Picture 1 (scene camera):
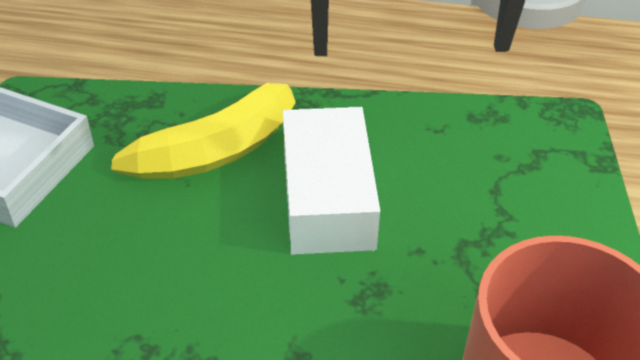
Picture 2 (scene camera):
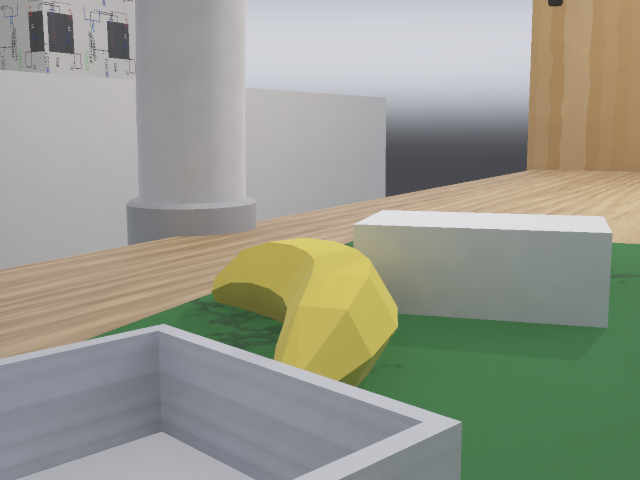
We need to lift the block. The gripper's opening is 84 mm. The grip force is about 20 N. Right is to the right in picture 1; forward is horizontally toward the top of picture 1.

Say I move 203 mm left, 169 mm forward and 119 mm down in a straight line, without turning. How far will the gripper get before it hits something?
All the way
